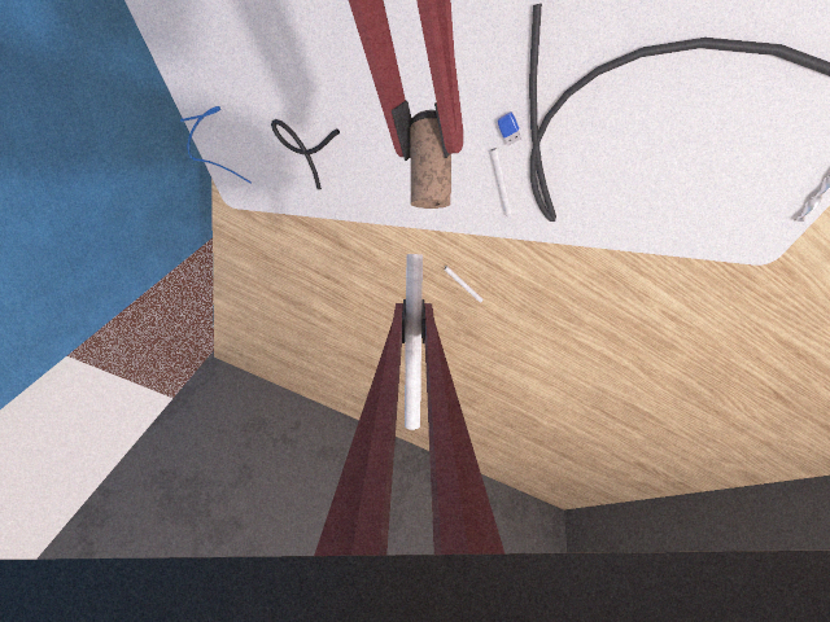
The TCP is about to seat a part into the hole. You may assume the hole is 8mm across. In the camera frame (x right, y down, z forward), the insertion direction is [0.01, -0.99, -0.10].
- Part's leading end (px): (414, 254)
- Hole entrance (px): (430, 204)
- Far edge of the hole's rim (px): (430, 206)
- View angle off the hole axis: 78°
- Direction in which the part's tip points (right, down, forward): [0.02, -0.99, -0.10]
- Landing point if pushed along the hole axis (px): (414, 204)
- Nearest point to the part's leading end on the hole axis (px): (430, 254)
